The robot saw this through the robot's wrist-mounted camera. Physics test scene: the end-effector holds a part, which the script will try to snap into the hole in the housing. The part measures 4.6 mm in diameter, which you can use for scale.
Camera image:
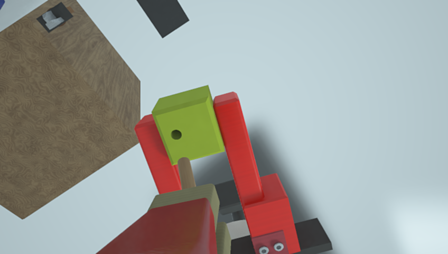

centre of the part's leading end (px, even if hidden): (183, 161)
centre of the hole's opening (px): (176, 134)
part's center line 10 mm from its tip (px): (186, 177)
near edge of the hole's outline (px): (177, 129)
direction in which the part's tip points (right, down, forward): [-0.25, -0.43, 0.87]
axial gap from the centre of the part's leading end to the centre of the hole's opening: 24.1 mm
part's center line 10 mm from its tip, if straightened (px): (181, 176)
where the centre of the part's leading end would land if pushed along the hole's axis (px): (187, 135)
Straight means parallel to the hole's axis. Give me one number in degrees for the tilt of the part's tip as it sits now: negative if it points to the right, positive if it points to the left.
+11°
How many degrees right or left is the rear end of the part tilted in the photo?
11° right.
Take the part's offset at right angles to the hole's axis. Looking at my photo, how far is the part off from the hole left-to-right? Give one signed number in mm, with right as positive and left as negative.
+5.1 mm
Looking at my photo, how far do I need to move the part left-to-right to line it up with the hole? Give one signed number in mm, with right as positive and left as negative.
-5.1 mm
